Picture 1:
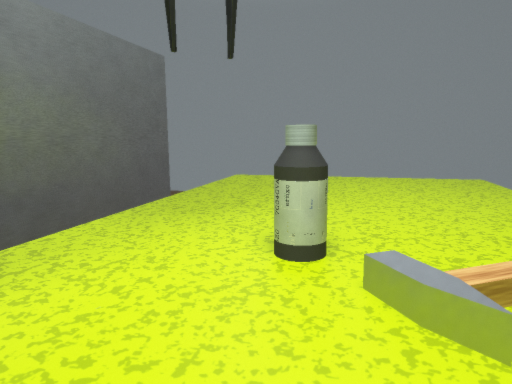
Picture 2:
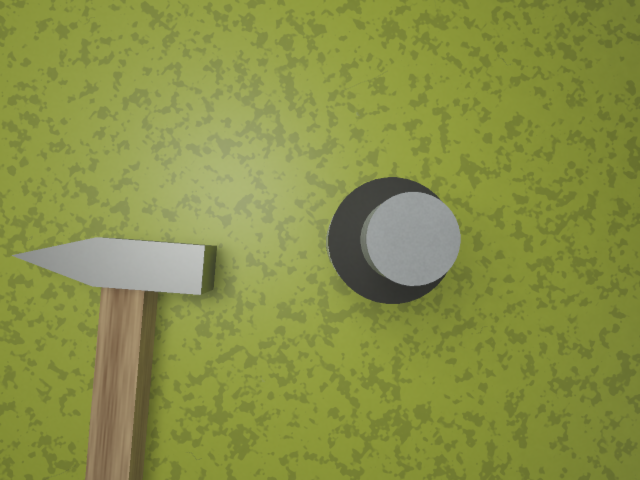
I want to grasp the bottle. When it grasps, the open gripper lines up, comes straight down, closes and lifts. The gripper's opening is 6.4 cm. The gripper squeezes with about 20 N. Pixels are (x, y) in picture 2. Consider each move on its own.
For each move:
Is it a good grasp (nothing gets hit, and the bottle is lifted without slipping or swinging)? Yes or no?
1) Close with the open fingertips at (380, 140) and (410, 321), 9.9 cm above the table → Yes
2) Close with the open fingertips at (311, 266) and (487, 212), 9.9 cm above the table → Yes
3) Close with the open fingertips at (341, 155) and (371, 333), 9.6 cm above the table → No
